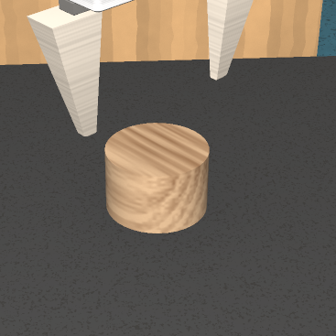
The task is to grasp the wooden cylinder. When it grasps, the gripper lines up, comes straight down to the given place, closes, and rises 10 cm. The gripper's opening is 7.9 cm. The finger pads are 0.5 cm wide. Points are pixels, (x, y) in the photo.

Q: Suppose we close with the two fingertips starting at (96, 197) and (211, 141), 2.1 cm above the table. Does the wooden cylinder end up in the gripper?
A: Yes.
